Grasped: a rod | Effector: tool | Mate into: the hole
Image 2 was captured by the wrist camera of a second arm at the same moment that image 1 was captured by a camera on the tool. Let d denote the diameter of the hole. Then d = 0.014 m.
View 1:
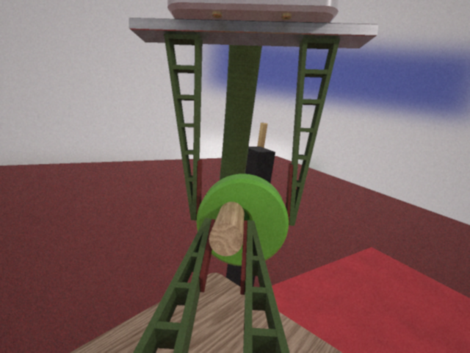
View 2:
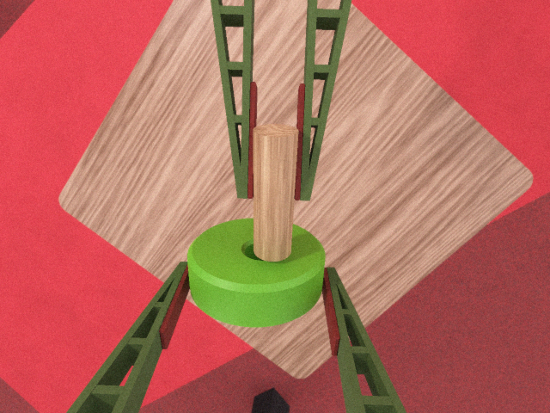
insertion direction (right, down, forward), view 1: [0.05, -0.20, 0.98]
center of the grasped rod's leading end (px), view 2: (272, 249)
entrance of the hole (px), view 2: (263, 248)
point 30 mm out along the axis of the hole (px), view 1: (235, 243)
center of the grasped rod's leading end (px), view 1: (231, 213)
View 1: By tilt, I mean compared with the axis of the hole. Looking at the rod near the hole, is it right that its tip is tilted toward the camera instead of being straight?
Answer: No
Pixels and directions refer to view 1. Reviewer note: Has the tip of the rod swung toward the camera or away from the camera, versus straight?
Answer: The tip has swung 5.3° away from the camera.
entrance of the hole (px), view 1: (238, 221)
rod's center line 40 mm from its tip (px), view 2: (275, 143)
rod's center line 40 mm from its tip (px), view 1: (226, 236)
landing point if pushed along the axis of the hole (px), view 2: (272, 256)
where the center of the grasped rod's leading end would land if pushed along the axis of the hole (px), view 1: (232, 212)
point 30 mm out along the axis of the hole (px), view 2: (264, 173)
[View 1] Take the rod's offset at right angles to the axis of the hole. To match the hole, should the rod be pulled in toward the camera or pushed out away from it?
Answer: Pushed out
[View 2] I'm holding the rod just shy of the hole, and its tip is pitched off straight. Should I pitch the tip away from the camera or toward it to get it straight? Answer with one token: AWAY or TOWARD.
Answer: TOWARD
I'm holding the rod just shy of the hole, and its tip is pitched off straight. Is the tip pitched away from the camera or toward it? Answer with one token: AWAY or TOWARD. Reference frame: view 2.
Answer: AWAY
